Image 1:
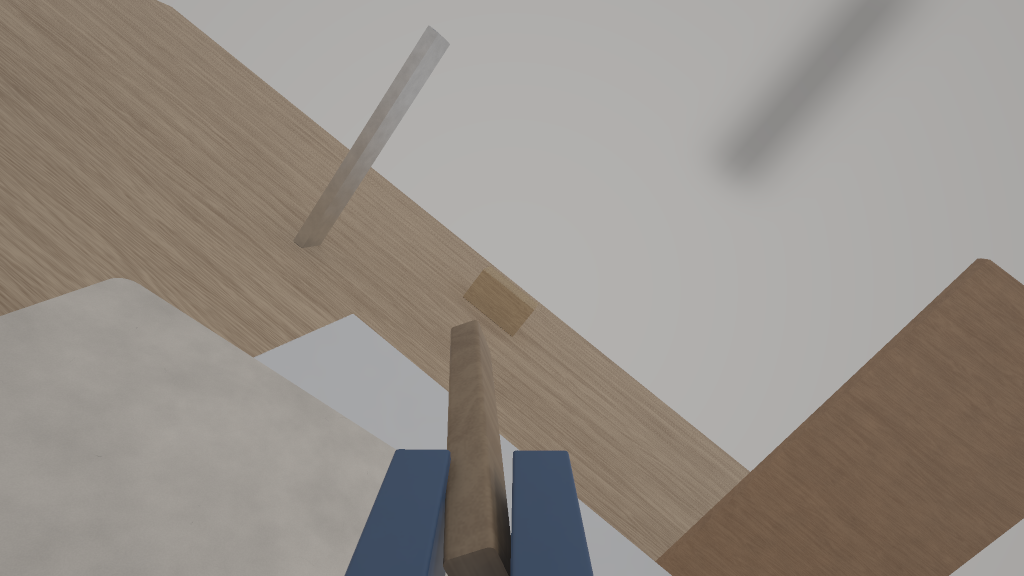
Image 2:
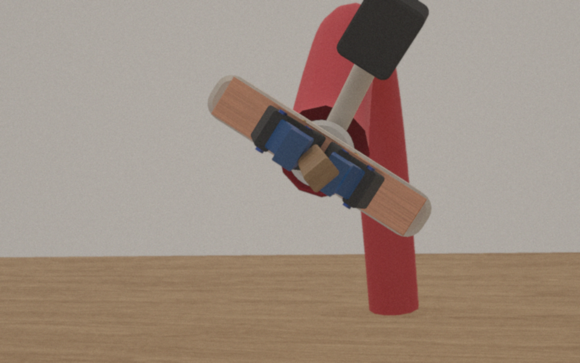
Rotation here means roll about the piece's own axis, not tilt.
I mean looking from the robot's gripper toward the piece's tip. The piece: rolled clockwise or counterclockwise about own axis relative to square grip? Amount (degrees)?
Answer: 18° counterclockwise
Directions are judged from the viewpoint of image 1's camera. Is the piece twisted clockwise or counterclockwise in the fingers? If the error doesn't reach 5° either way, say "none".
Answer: counterclockwise
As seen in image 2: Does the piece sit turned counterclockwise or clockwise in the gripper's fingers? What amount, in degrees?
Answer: 18° clockwise
